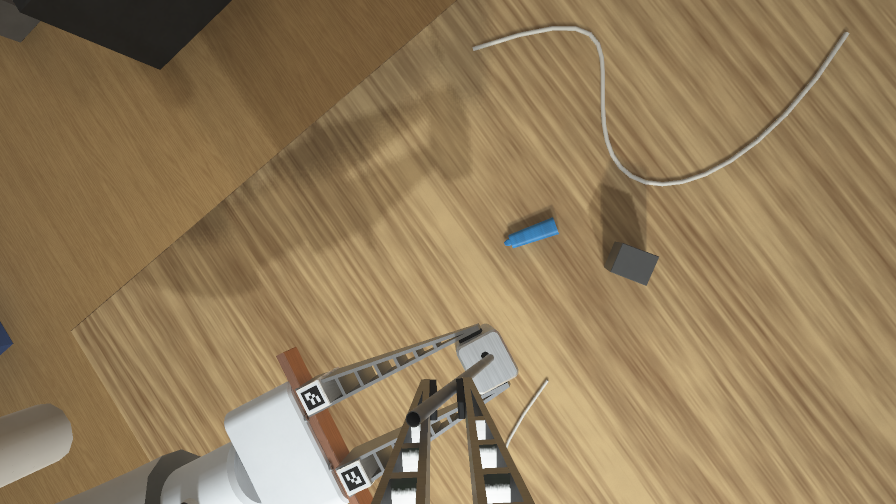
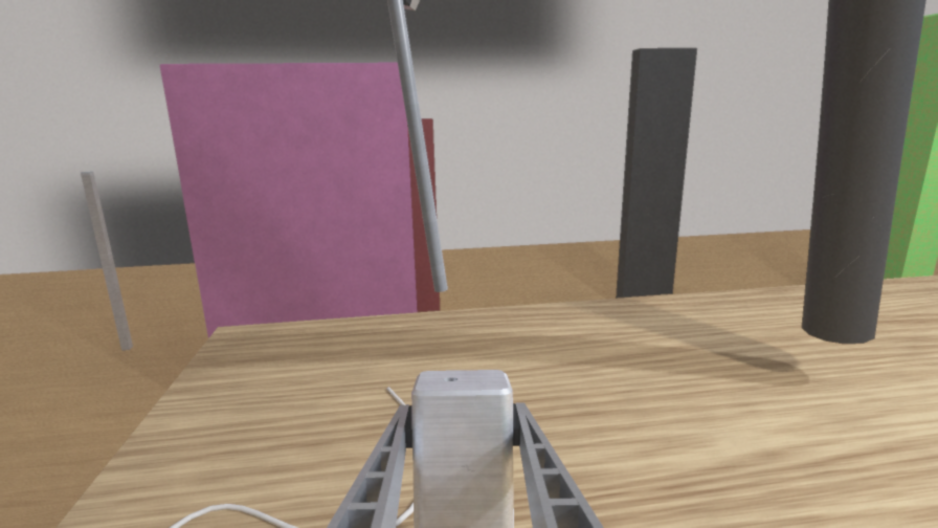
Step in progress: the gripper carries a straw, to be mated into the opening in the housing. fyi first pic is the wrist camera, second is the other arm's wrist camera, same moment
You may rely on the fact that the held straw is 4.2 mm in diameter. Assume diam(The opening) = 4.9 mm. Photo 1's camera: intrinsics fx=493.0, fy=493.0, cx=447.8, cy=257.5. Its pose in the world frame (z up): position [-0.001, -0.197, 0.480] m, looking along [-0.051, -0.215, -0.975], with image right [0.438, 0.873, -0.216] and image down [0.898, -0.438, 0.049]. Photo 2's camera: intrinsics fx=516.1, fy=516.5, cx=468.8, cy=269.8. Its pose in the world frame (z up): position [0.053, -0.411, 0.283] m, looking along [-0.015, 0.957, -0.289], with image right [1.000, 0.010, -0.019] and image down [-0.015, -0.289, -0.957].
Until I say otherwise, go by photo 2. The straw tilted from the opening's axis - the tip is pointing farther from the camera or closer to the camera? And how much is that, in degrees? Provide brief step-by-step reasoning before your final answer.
If it were straight, the straw would be seen about 86° from end-on
It's seen about 74° from end-on
Its tail end leans 86 - 74 = 12° closer to the camera, so its tip points farther from the camera
So: Farther, 12 deg
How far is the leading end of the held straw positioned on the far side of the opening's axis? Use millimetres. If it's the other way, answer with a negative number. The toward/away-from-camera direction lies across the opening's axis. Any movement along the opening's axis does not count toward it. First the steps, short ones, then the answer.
Tip at [441, 289], opening at [450, 379]
Gap along the axis ≈ 28.6 mm
Pushed straight in, it lands at [442, 378]
Its miss has a component of 1.1 px farther from the camera
Scale that way ≈ 0.77 px/mm
Offset = 1.1 / 0.77 = 1.4 mm
So: 1.4
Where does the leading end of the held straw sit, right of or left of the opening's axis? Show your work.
Tip at [441, 289], opening at [450, 379]
Gap along the axis ≈ 28.6 mm
Pushed straight in, it lands at [442, 378]
Its miss has a component of 7.9 px left
Scale that way ≈ 3.12 px/mm
Offset = 7.9 / 3.12 = 2.5 mm
So: Left
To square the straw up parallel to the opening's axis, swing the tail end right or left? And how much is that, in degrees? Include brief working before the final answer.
Tip at [441, 289]
50 mm back along its center line: [415, 129]
If it were straight, that would be at [438, 132]
The difference has a component of 22.2 px left
At about 3.28 px/mm, that's 22.2 / 3.28 = 6.8 mm
Its tail end leans asin(6.8 / 50) = 8° that way, so its tip points right
So: Right, 8 deg
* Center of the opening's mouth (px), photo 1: [485, 356]
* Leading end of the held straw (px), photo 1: [490, 358]
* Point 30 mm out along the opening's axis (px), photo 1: [490, 364]
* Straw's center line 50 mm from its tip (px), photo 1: [471, 373]
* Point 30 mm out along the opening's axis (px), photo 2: [449, 285]
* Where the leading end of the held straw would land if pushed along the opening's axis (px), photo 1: [485, 350]
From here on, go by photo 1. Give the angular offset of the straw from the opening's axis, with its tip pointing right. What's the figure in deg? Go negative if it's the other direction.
15
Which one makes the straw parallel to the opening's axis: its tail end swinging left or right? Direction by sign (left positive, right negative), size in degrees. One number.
-15
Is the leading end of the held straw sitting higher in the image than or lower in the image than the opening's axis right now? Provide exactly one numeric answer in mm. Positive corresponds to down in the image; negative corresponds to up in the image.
-2.9
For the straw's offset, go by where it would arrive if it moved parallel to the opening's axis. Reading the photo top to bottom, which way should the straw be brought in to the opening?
Toward the bottom
